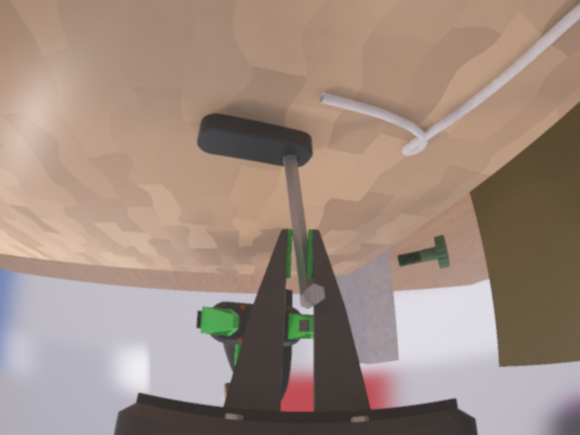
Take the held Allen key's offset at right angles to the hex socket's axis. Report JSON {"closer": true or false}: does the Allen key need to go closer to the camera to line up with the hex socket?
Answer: {"closer": false}

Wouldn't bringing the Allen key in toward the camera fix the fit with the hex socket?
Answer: No

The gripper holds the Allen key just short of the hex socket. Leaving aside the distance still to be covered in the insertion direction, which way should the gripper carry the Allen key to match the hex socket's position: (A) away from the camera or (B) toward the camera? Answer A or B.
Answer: A

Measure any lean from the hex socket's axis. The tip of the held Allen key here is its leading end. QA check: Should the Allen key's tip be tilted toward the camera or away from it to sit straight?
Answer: The tip should be tilted 2° away from the camera.

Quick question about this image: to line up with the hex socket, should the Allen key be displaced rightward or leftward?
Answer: It should be displaced rightward.

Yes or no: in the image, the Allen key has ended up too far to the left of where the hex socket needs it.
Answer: Yes

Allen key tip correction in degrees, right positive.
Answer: 5

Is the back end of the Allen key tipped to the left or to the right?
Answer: right

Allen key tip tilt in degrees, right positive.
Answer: -5
